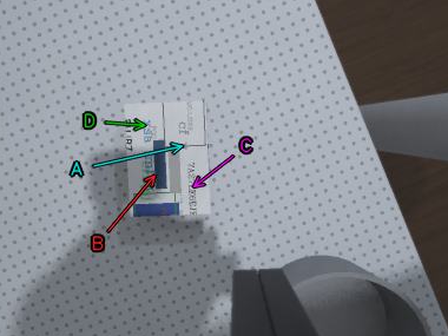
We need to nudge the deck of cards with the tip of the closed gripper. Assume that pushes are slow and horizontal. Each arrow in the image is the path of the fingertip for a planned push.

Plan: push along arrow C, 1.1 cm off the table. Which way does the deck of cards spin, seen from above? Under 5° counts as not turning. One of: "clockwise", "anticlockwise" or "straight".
clockwise
